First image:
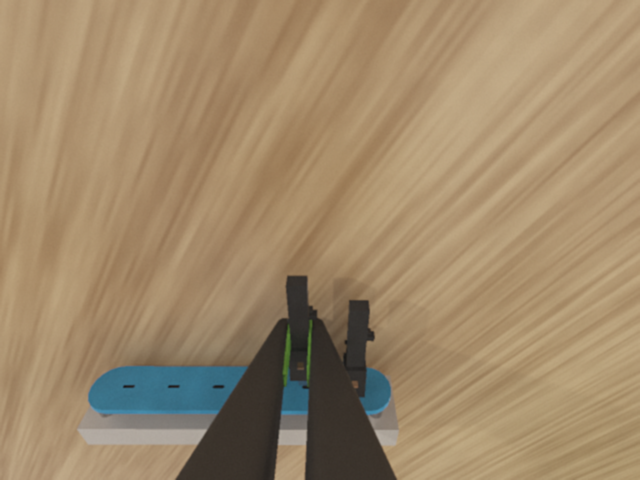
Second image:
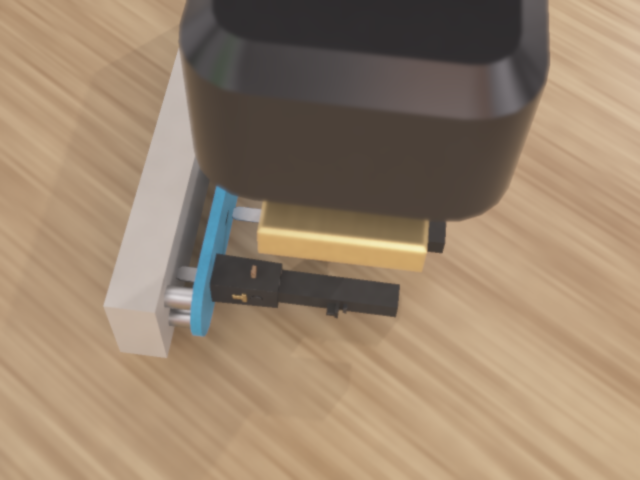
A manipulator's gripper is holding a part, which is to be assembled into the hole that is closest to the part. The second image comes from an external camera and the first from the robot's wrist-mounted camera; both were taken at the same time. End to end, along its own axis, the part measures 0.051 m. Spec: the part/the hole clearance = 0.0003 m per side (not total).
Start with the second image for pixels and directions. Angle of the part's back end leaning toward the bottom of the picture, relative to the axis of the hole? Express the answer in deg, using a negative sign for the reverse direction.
0
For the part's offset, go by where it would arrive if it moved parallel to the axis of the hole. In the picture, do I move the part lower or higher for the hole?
Move it lower in the picture.
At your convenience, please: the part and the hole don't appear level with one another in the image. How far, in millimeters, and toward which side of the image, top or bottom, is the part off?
Toward the top, 1.3 mm
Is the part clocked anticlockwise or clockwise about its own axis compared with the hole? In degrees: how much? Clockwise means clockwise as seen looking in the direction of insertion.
0°
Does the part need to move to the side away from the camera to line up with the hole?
No
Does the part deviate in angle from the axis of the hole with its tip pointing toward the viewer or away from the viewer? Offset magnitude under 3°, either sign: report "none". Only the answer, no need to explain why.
none
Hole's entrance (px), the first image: (308, 387)
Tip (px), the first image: (303, 384)
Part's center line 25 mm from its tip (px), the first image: (300, 339)
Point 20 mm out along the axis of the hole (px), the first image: (306, 352)
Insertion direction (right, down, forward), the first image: [-0.01, 0.82, 0.57]
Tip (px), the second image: (233, 212)
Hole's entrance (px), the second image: (227, 217)
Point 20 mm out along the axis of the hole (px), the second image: (309, 228)
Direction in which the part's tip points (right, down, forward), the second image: [-0.99, -0.12, 0.04]
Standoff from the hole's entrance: 1.2 mm
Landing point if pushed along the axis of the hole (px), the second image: (228, 212)
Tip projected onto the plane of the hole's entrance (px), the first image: (303, 386)
